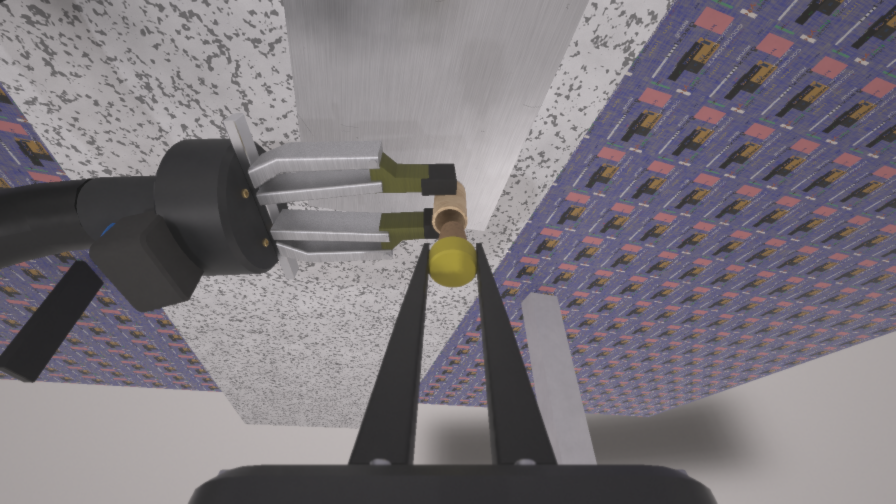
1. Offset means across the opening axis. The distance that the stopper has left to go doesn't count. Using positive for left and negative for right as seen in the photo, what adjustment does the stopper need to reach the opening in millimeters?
+1.7 mm
